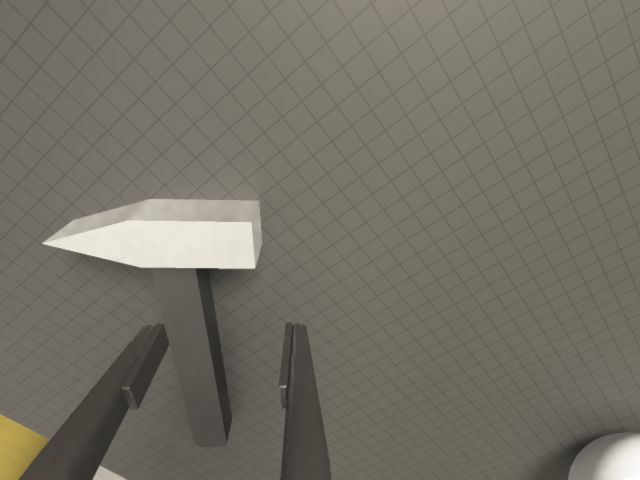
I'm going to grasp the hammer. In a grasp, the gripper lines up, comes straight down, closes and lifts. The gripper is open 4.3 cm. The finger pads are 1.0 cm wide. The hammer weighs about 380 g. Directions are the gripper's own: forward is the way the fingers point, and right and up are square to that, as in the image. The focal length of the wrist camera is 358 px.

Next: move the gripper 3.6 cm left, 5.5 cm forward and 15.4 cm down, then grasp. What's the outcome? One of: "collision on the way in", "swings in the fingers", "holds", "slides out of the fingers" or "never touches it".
slides out of the fingers

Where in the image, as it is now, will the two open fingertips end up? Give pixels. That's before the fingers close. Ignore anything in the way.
(190, 441) and (251, 440)

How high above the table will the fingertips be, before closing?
1.2 cm

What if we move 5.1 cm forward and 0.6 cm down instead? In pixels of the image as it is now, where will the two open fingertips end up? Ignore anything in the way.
(207, 268) and (294, 267)

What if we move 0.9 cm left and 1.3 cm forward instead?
(156, 310) and (266, 309)

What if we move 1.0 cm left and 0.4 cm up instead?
(136, 324) and (257, 323)

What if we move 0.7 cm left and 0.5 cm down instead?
(151, 344) and (268, 343)

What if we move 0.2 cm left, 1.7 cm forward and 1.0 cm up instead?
(171, 283) and (282, 282)

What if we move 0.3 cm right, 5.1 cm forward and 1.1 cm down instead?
(215, 277) and (301, 276)

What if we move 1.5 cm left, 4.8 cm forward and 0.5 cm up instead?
(170, 252) and (262, 251)
